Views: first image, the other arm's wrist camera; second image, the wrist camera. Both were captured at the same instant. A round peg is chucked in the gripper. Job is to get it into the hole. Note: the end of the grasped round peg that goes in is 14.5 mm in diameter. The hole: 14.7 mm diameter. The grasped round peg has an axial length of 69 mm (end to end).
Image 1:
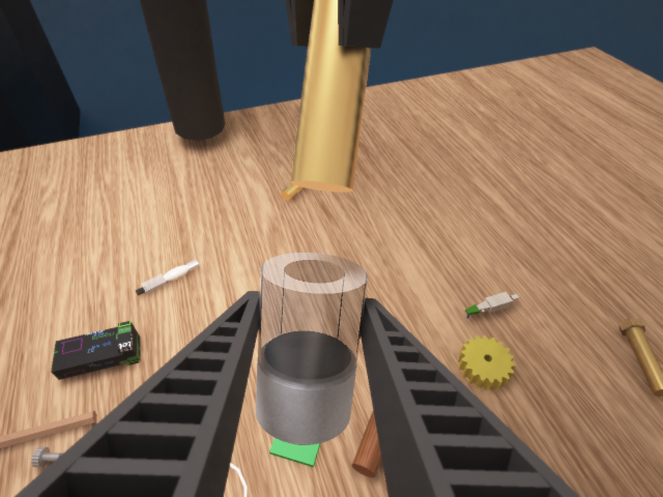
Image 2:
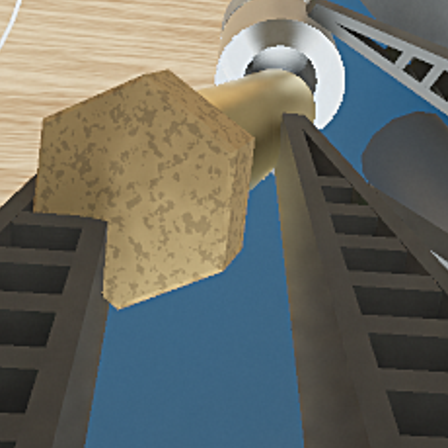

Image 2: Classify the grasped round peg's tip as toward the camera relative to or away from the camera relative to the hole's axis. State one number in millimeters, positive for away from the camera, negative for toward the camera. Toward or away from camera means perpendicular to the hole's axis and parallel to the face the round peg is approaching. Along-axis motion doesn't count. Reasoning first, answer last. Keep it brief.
Image 2: leading end at (274, 110), hole at (280, 82)
Image 1: leading end at (321, 186), hole at (314, 270)
Let g be the gap along the axis, d the offset away from image 2's camera, and s the offset to the right in image 2
s ≈ -1.6 mm
In image 2 it looks 4.8 mm out along the axis: 0.31 g + 0.95 d + 0.01 s = 4.8
In image 1 it looks 19.4 mm out along the axis: 0.93 g - 0.26 d - 0.27 s = 19.4
Solving: g = 20.0 mm, d = -1.5 mm
Answer: -1.5
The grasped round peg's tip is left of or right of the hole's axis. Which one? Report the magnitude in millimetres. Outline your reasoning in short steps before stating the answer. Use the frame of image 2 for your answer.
Leading end at (274, 110), hole at (280, 82)
Gap along the axis ≈ 20.1 mm
Pushed straight in, it lands at (271, 75)
Its miss has a component of 7.9 px left
Scale that way ≈ 5.06 px/mm
Offset = 7.9 / 5.06 = 1.6 mm
Answer: 1.6 mm left
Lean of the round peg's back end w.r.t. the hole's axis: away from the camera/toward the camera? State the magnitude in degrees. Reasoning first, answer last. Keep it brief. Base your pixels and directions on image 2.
Leading end at (274, 110)
50 mm back along its center line: (190, 158)
If it were straight, that would be at (288, 261)
The difference has a component of 100.9 px toward the camera
At about 7.98 px/mm, that's 100.9 / 7.98 = 12.6 mm
Its back end leans asin(12.6 / 50) = 15° that way, so its leading end points away from the camera
Answer: 15° toward
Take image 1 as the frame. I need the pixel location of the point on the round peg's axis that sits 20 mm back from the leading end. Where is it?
(332, 100)
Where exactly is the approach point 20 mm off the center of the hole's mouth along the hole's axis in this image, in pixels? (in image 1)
(321, 188)
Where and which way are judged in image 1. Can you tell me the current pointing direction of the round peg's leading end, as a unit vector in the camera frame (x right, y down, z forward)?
[-0.13, 0.99, 0.01]
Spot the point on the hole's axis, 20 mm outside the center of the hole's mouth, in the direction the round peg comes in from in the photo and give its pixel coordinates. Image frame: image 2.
(284, 117)
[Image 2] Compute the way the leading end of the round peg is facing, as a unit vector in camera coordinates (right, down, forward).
[0.23, -0.03, 0.97]
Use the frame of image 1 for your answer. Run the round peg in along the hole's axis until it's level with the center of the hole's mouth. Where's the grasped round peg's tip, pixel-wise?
(315, 267)
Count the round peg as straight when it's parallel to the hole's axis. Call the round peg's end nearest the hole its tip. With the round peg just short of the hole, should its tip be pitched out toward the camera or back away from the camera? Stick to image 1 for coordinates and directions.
Back away from the camera
